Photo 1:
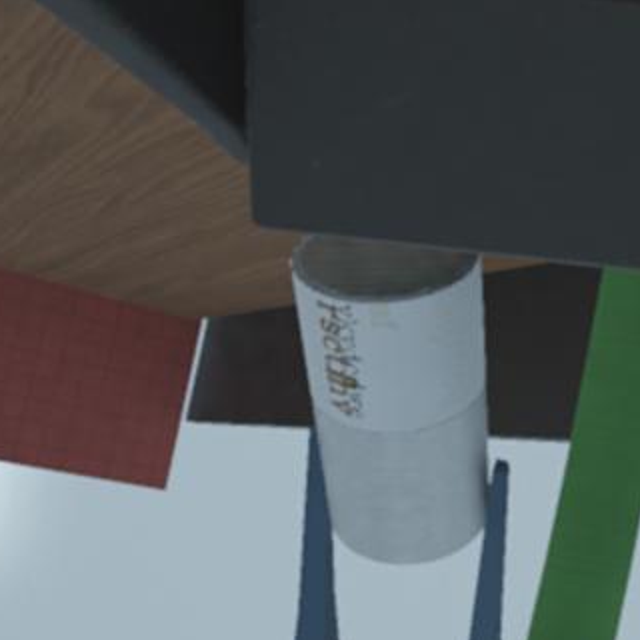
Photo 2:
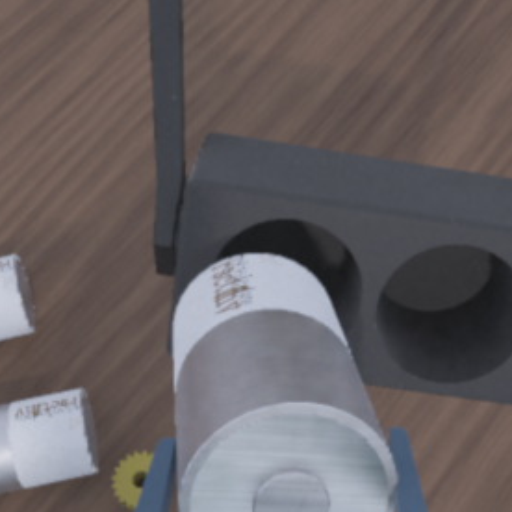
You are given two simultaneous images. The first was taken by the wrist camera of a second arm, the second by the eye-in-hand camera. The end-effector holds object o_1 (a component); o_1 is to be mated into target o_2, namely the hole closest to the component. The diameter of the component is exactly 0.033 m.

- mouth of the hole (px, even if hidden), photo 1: (425, 179)
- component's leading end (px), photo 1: (386, 251)
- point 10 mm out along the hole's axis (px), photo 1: (420, 232)
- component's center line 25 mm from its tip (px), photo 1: (397, 368)
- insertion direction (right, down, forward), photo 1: [0.12, -0.77, -0.63]
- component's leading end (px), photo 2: (254, 328)
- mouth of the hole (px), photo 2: (285, 291)
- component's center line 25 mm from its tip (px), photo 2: (266, 386)
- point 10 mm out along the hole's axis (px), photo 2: (284, 310)
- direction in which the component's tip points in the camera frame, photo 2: [-0.15, -0.34, 0.93]
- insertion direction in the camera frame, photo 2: [-0.01, -0.35, 0.94]
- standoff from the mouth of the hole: 16.0 mm
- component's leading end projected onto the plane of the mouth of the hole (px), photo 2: (258, 296)
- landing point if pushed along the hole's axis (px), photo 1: (390, 169)
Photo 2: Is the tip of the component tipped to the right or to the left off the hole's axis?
left
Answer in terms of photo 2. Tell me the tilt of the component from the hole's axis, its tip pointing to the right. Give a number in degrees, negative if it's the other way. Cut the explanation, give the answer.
-8
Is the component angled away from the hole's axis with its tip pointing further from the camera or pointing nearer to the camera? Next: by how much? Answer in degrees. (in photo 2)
further, 2°
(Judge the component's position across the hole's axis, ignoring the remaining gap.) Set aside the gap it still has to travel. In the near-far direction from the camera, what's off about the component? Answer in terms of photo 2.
It's too far from the camera.
